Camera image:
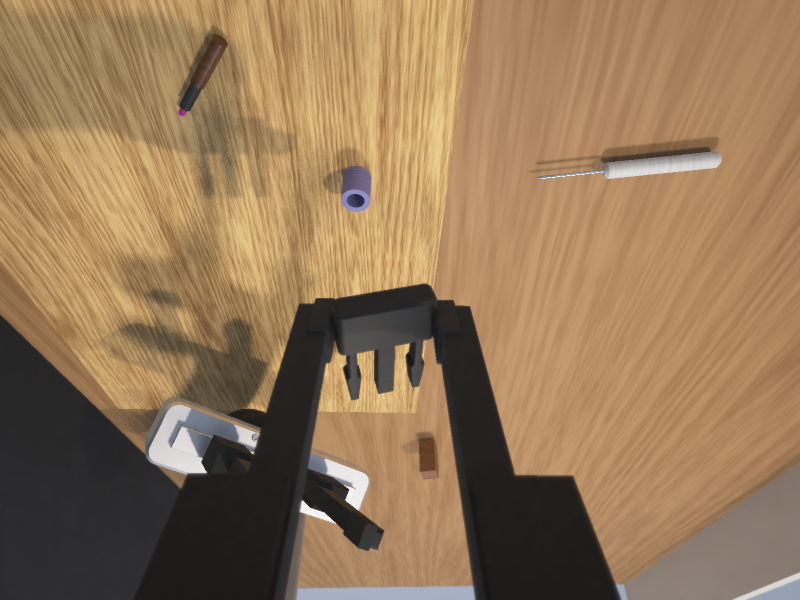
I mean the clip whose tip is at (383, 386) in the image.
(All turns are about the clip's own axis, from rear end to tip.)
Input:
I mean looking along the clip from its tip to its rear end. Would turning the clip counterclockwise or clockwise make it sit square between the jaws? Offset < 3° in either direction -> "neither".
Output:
Counterclockwise
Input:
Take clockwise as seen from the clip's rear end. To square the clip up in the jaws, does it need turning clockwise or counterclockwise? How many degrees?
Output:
Clockwise, 15.1°
